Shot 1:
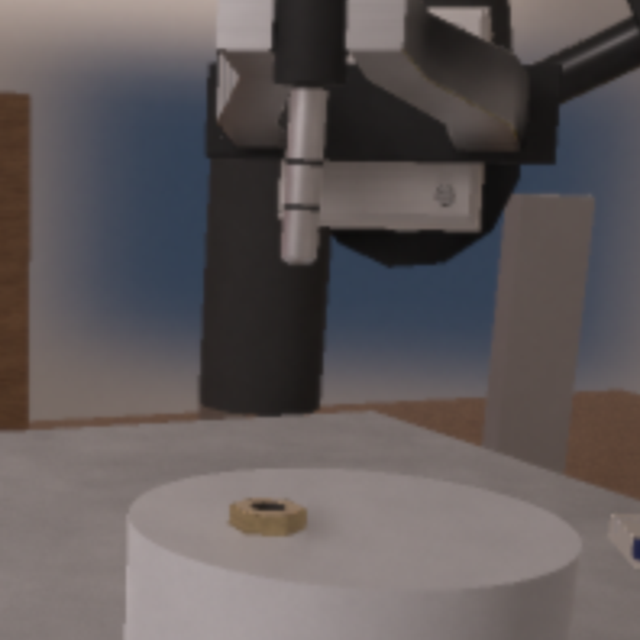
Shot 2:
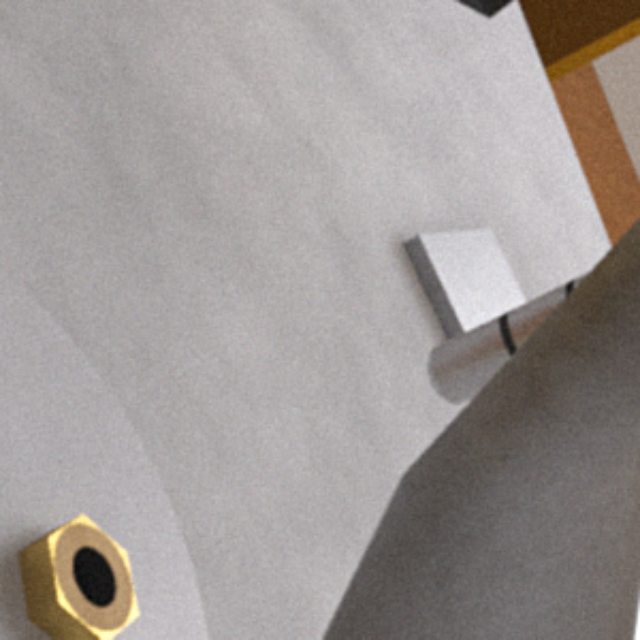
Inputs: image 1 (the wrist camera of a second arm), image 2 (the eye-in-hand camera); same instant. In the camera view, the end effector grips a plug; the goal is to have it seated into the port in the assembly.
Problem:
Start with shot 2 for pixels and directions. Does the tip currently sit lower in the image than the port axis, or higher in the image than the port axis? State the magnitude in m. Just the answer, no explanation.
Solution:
0.0020 m higher

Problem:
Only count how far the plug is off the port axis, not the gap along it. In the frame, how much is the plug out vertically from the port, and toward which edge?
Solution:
2.0 mm, toward the top edge

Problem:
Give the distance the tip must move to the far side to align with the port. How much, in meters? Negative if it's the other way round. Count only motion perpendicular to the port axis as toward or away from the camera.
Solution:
0.0021

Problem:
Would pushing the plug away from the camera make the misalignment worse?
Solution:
No

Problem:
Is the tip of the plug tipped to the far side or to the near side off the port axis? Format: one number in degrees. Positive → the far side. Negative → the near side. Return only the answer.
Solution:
2

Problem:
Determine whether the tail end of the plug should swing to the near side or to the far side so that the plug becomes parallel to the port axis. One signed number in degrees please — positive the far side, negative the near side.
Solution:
2
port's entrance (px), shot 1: [268, 506]
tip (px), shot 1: [298, 262]
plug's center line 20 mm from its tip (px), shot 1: [305, 144]
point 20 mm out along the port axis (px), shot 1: [274, 399]
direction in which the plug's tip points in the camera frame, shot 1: [-0.05, 0.97, 0.23]
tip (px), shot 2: [439, 379]
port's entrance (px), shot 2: [94, 576]
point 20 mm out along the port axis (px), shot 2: [254, 495]
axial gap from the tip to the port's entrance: 0.0443 m
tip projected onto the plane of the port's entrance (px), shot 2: [75, 565]
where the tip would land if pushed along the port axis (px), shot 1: [284, 506]

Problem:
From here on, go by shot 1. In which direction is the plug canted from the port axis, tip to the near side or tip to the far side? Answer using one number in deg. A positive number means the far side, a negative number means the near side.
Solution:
-2

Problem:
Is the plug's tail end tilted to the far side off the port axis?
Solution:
yes
